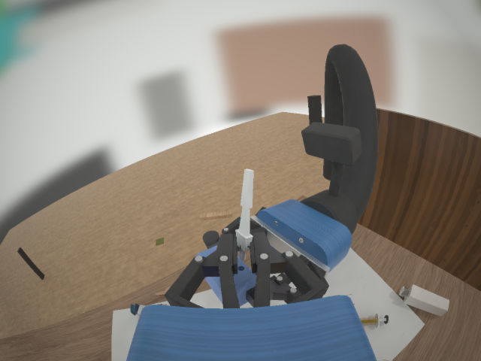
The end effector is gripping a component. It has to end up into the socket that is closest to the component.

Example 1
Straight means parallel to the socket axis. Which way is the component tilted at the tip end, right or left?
Left
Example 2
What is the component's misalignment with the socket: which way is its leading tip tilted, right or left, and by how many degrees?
Left, 7 degrees
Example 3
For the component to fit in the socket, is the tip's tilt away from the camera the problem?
No
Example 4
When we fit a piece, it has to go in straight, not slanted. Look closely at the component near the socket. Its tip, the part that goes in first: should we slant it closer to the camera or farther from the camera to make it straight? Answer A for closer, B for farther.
B
